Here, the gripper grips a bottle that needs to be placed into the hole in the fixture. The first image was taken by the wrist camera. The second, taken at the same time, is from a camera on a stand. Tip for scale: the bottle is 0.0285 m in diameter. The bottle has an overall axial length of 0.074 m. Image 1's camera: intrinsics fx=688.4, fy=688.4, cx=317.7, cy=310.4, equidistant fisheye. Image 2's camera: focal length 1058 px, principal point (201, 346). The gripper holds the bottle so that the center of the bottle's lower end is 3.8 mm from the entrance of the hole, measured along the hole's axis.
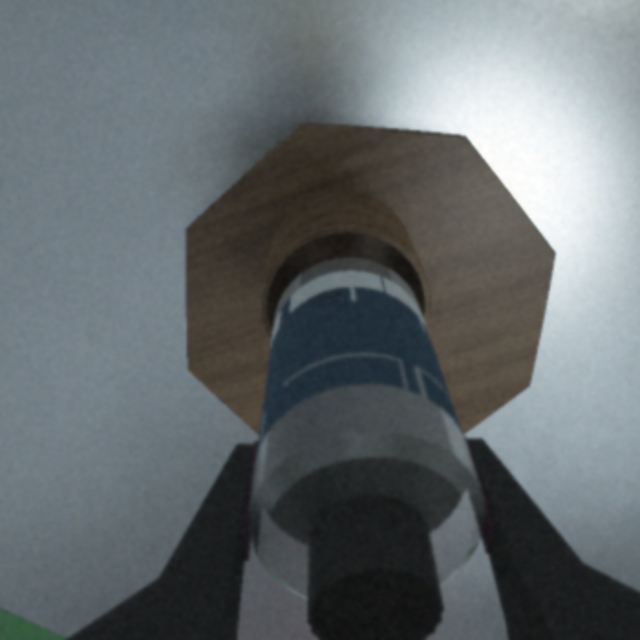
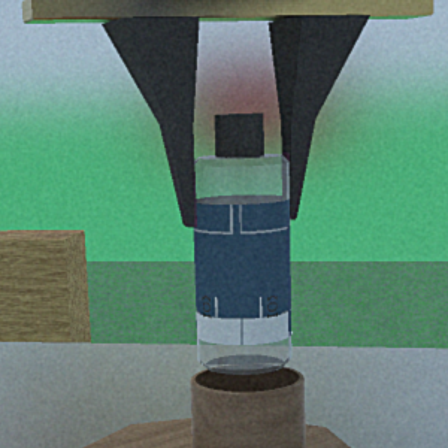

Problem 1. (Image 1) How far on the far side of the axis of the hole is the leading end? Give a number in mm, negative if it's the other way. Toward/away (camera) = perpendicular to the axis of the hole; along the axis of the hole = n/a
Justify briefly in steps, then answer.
Image 1: leading end at (347, 323), hole at (346, 308)
Image 2: leading end at (244, 364), hole at (247, 377)
Let g be the gap along the axis, d the offset away from image 1's camera, and s the offset to the right in image 1
s ≈ 0.0 mm
In image 1 it looks 2.9 mm out along the axis: 0.39 g + 0.92 d = 2.9
In image 2 it looks 4.0 mm out along the axis: 0.97 g + 0.24 d - 0.11 s = 4.0
Solving: g = 3.7 mm, d = 1.6 mm
So: 1.6
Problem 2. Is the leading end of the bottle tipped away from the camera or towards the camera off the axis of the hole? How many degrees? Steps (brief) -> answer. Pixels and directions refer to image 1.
If it were straight, the bottle would be seen about 24° from end-on
It's seen about 24° from end-on
Its rear end leans 24 - 24 = 0°
So: 0°
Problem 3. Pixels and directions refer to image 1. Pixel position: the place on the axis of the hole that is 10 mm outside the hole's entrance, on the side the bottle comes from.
(348, 329)
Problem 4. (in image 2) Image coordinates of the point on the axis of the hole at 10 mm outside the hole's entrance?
(246, 345)
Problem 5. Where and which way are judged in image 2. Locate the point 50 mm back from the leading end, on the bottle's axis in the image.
(240, 199)
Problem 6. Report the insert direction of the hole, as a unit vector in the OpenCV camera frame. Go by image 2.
[0.03, 0.97, 0.23]
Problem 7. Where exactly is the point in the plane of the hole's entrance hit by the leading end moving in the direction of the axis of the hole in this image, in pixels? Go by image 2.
(245, 376)
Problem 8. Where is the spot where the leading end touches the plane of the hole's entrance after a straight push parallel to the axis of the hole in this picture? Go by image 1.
(346, 315)
